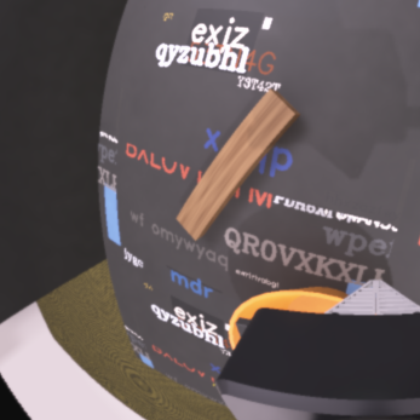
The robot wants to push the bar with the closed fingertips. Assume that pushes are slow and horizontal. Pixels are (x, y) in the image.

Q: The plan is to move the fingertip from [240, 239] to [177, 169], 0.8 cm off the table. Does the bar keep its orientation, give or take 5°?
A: No.
